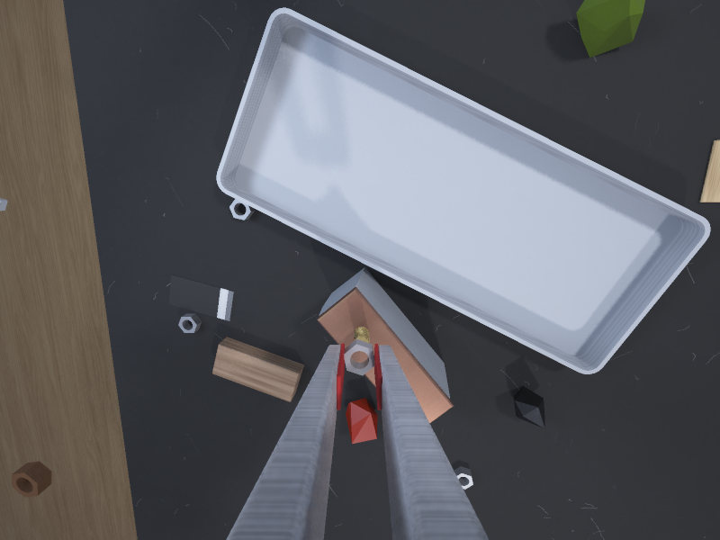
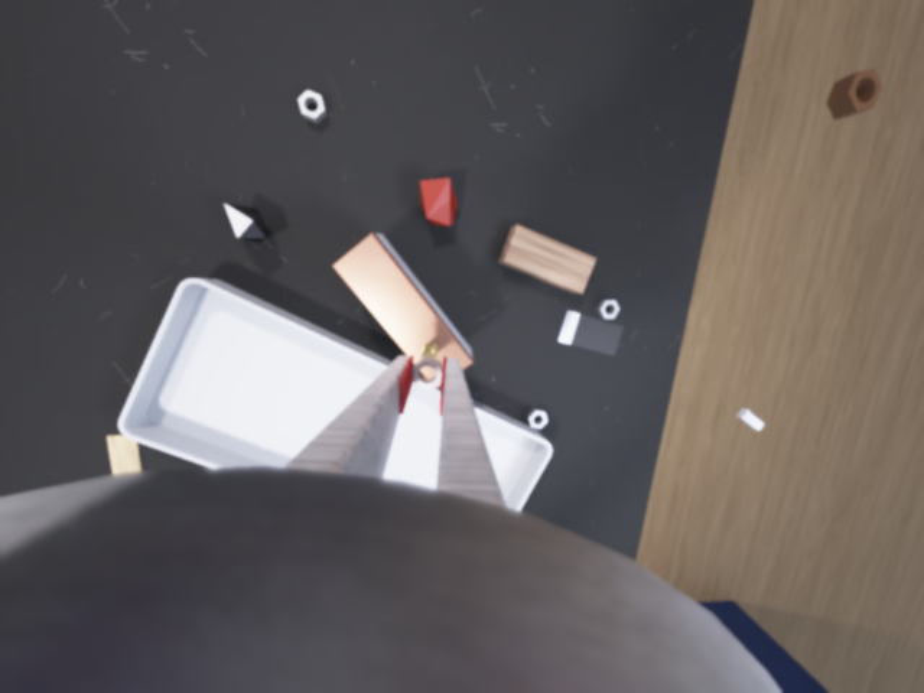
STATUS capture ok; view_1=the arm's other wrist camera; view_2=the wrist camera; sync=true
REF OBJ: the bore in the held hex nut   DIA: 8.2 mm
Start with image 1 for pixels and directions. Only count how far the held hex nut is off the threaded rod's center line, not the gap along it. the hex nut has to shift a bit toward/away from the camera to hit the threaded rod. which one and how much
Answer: away, 1.0 mm
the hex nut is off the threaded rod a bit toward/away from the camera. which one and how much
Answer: toward, 1.0 mm
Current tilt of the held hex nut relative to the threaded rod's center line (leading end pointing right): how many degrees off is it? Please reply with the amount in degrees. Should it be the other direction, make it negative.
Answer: 0.0
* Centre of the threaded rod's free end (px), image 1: [361, 344]
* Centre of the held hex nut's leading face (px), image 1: [359, 354]
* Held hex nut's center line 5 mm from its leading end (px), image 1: [359, 358]
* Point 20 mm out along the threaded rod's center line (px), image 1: [361, 360]
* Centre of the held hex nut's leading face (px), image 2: [428, 370]
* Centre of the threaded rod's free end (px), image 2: [428, 358]
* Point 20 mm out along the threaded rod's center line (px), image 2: [425, 372]
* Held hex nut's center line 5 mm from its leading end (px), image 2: [427, 374]
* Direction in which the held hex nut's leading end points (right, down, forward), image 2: [-0.02, -0.28, 0.96]
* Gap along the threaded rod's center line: 14.7 mm
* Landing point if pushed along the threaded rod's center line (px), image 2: [430, 360]
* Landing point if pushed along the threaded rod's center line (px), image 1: [359, 342]
